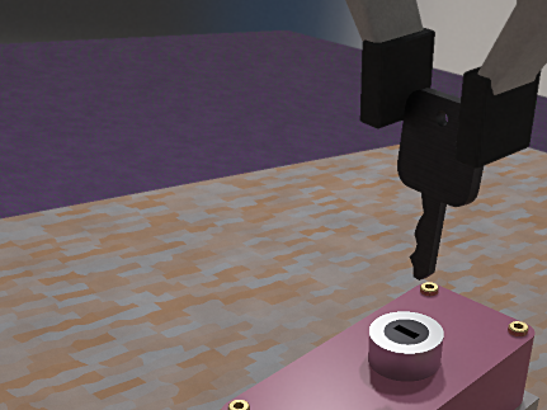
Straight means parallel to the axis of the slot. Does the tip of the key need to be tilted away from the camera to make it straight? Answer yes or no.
yes
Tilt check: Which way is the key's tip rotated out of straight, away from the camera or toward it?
The tip is rotated 5° toward the camera.
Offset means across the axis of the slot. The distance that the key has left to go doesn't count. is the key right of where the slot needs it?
yes
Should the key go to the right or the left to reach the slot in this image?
The left
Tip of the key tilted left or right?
Left
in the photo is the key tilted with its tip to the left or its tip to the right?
left
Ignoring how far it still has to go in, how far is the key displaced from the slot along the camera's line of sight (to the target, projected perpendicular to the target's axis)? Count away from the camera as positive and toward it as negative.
-3.1 mm
